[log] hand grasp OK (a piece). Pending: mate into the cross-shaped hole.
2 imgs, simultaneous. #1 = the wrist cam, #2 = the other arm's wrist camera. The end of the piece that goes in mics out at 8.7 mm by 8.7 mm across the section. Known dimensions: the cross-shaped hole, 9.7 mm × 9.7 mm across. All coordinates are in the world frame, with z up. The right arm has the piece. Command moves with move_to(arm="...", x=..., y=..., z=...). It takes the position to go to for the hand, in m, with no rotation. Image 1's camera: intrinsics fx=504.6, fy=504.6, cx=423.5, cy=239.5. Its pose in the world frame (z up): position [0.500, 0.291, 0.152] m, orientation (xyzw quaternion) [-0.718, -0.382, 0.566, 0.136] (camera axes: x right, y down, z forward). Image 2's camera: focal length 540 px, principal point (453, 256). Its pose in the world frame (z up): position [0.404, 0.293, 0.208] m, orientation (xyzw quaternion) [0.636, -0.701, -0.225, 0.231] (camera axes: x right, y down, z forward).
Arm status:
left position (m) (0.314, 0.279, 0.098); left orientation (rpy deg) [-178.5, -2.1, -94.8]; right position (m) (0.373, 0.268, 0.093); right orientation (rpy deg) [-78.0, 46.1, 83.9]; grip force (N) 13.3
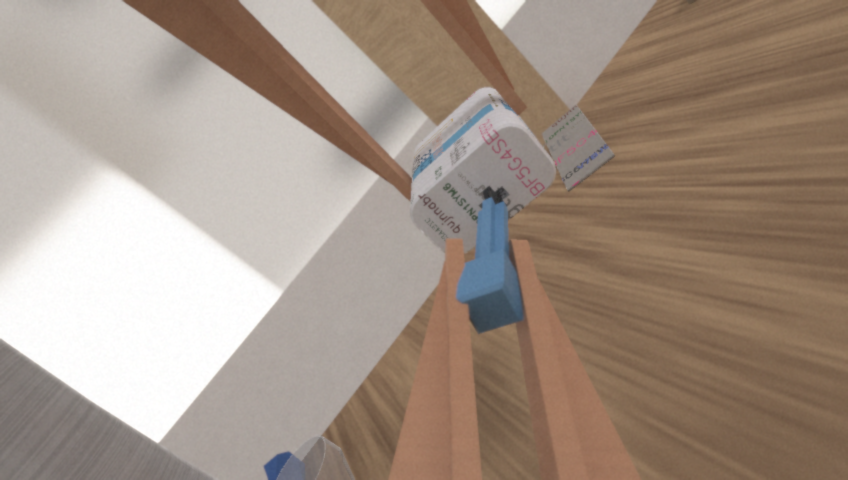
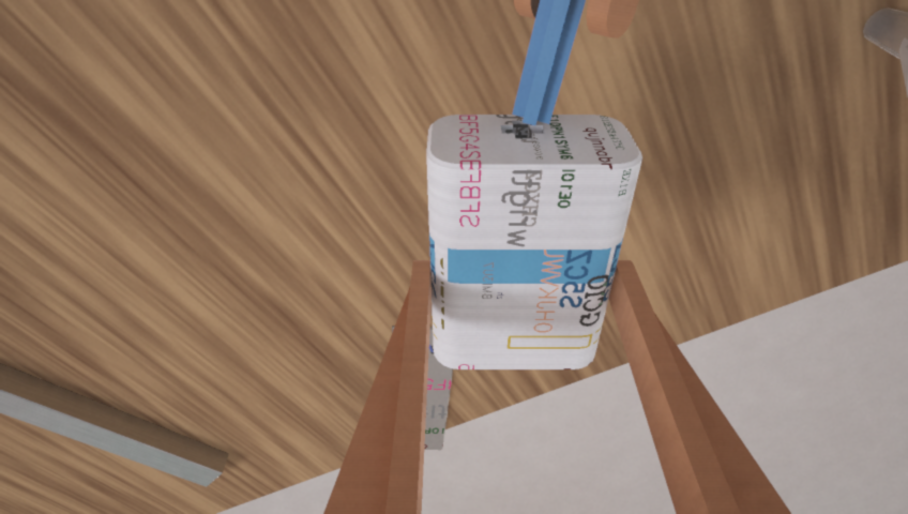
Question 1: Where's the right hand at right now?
(0.373, 0.268, 0.093)
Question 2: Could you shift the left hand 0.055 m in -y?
move_to(arm="left", x=0.314, y=0.224, z=0.098)
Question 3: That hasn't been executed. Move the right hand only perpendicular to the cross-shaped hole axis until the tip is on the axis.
move_to(arm="right", x=0.373, y=0.270, z=0.094)
